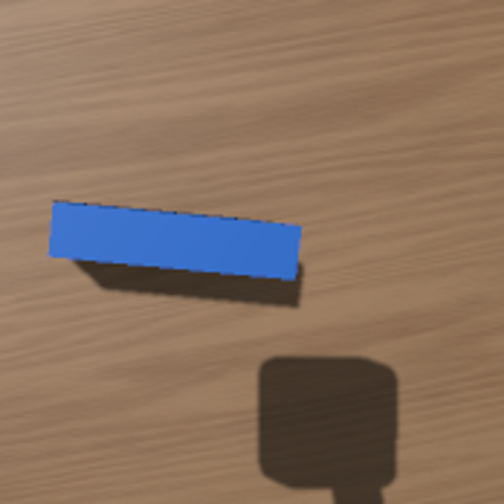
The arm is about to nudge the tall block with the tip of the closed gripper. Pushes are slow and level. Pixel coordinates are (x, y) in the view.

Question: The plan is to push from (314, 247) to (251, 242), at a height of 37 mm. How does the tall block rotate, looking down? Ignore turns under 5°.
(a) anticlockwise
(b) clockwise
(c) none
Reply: c
